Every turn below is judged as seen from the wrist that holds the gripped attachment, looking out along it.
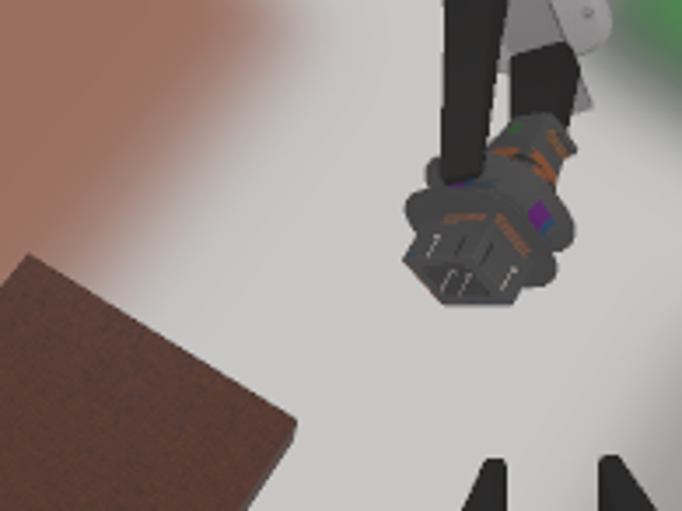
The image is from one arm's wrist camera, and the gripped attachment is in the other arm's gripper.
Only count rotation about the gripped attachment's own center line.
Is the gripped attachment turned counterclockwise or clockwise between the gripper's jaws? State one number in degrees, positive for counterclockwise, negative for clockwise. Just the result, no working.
-10
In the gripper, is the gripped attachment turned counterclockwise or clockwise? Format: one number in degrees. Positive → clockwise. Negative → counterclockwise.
10
